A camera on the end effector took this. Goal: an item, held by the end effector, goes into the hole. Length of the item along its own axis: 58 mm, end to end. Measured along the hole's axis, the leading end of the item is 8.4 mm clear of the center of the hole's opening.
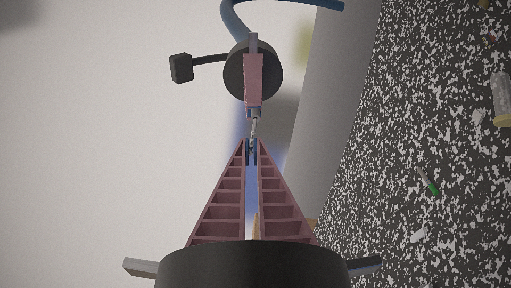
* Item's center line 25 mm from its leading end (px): [253, 132]
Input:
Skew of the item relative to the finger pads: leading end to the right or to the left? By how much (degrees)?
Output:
4.5 degrees right
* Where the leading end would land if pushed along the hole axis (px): [255, 115]
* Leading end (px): [255, 120]
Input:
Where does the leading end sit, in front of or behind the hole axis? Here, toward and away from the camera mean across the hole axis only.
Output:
In front
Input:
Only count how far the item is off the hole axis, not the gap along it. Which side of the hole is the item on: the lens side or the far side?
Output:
the lens side
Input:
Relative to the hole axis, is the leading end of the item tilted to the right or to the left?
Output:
Right
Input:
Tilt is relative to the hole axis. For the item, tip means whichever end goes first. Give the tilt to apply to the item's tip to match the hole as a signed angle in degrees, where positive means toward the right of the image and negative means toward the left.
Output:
-4.2°
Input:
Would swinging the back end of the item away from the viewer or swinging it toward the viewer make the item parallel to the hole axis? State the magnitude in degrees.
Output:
7.9 degrees away
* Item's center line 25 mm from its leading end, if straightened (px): [256, 136]
